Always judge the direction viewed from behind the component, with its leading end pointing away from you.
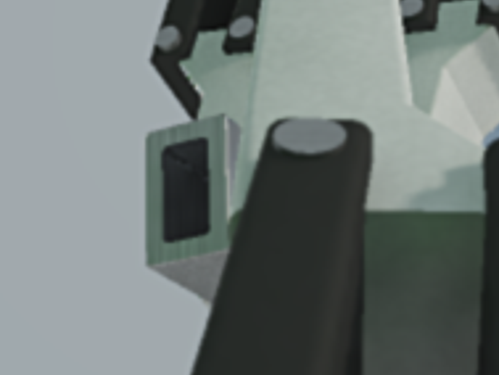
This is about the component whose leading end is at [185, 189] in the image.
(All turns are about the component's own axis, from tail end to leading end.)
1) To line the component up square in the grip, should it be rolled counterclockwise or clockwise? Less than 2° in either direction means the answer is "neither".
Counterclockwise
